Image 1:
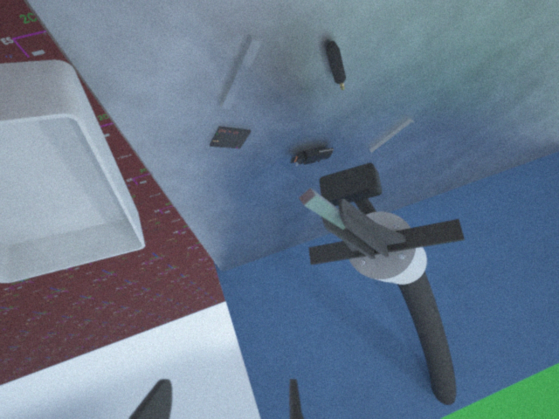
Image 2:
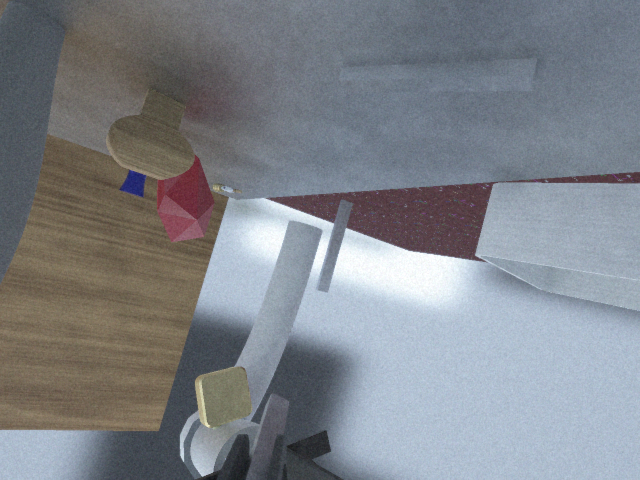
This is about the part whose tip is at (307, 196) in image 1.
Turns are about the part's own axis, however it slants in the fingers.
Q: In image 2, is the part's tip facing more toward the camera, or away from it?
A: away
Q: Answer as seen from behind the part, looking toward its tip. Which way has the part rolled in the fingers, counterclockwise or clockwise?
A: clockwise
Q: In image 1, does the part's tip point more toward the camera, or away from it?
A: toward
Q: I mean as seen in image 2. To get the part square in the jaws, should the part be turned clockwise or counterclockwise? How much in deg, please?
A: 28° counterclockwise
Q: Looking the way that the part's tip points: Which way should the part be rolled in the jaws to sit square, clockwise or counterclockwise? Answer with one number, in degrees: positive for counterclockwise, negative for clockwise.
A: 28
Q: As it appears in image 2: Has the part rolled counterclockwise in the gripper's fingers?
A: no
